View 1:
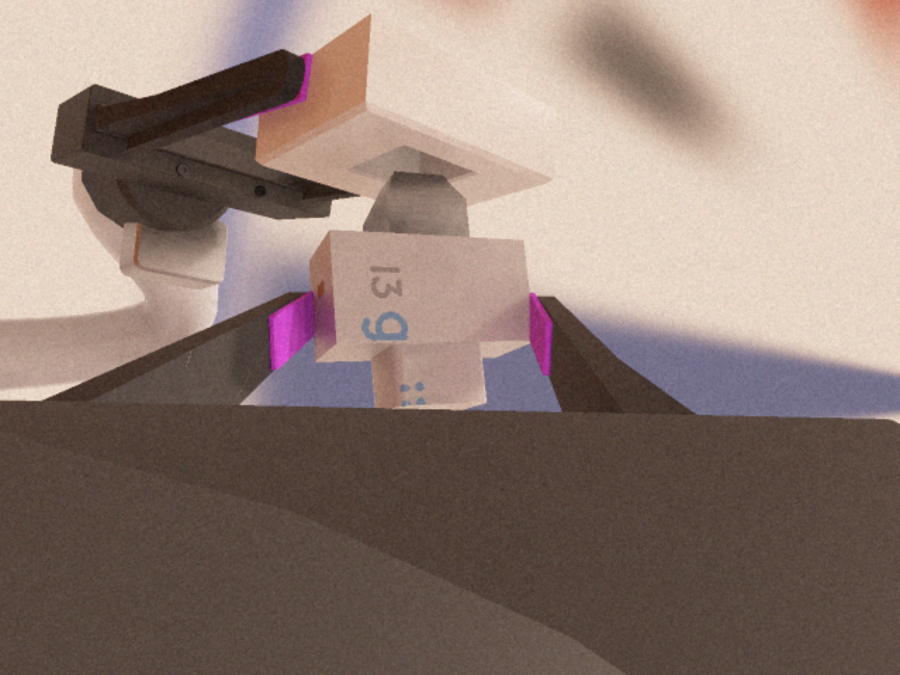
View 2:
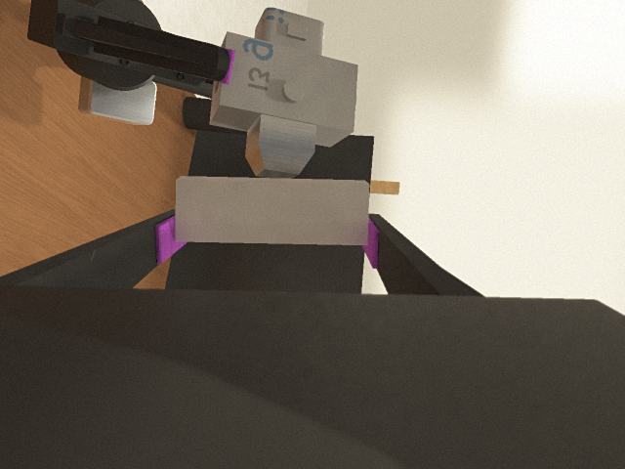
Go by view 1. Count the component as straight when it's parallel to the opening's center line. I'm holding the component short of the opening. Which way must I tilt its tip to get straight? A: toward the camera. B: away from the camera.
A
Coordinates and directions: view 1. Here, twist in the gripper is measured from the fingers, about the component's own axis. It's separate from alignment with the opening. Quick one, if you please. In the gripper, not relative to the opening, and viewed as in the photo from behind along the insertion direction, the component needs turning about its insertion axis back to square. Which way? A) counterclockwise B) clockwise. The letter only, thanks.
A
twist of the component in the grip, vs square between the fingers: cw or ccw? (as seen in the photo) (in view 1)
cw
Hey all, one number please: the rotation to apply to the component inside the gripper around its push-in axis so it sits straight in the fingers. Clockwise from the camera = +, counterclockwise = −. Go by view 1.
-24°
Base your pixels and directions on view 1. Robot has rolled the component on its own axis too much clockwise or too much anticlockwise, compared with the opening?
anticlockwise
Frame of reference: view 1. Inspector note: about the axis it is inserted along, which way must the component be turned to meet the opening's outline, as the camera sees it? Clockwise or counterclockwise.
clockwise
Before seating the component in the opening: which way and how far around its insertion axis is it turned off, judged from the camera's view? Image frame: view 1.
counterclockwise 19°
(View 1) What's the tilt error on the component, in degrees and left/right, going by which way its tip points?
8° left
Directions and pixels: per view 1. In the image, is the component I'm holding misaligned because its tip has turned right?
No
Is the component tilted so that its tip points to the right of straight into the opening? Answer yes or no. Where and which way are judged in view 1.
no
